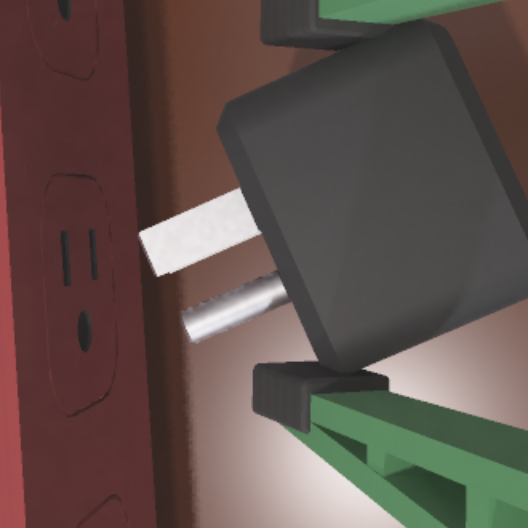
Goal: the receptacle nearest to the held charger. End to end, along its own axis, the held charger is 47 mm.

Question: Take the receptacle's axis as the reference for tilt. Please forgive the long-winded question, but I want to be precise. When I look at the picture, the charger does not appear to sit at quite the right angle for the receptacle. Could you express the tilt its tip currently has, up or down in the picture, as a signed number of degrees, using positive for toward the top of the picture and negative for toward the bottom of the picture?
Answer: -21°
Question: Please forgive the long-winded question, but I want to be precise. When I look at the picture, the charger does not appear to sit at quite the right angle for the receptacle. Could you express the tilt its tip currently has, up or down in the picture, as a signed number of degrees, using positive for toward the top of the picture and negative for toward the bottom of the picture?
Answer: -21°
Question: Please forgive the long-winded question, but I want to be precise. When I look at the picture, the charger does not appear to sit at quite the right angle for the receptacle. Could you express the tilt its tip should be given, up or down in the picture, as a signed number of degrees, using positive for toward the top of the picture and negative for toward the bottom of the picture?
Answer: +21°
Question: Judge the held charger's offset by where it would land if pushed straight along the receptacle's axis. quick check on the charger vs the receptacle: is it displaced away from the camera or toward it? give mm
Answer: toward the camera, 7.8 mm
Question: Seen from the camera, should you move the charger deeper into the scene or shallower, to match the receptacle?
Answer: Deeper
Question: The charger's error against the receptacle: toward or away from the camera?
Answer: Toward
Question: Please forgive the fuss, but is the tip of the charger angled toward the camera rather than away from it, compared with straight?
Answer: Yes
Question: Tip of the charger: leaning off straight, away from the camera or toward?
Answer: Toward
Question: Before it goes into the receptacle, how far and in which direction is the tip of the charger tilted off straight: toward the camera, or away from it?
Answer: 6° toward the camera
